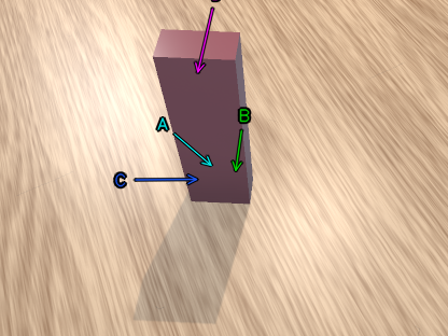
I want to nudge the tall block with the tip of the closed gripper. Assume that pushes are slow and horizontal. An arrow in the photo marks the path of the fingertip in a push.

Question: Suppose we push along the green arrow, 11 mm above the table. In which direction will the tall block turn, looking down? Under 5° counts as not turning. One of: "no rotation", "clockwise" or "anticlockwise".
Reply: clockwise
